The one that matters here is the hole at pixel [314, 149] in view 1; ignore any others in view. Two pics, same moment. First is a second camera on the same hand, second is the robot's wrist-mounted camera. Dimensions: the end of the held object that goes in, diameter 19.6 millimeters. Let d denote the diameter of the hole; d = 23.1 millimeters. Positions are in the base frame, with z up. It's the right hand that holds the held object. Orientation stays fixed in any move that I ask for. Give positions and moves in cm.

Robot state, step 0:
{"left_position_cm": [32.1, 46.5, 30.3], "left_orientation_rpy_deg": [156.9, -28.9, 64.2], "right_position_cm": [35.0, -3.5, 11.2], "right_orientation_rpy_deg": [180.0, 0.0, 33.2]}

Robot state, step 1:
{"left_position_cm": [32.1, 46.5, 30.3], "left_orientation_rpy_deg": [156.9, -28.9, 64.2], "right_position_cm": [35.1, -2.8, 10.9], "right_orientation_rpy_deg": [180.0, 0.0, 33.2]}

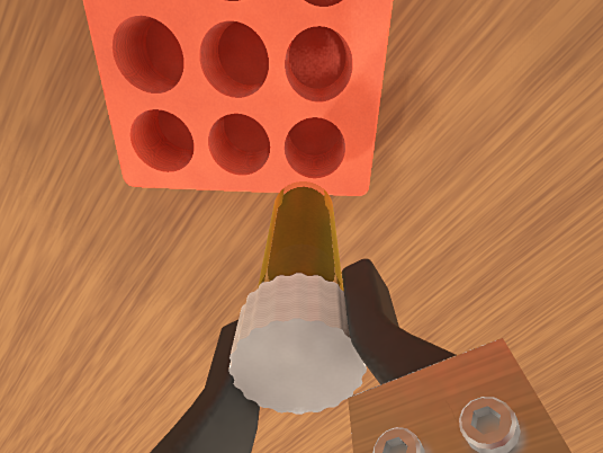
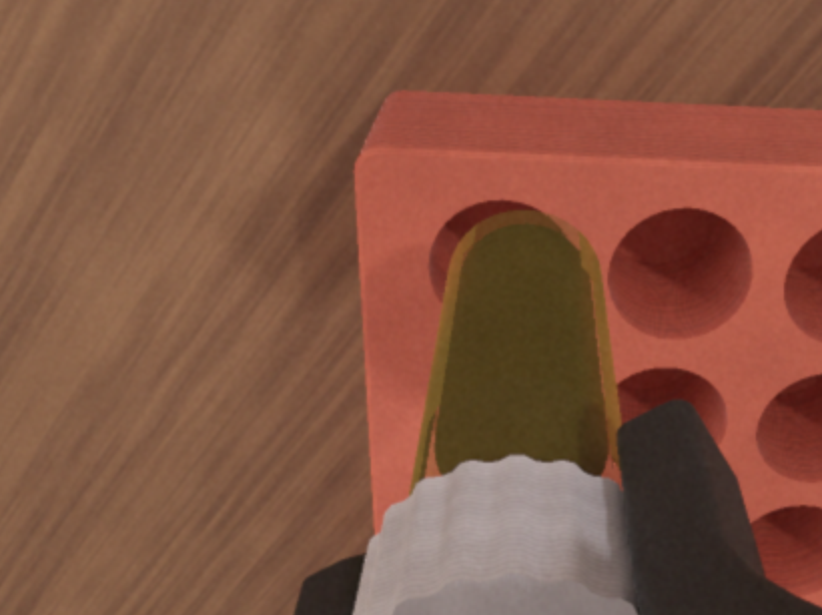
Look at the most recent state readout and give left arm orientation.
[156.9, -28.9, 64.2]
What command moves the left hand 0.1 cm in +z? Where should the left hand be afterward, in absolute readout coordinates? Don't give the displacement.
[32.1, 46.5, 30.4]
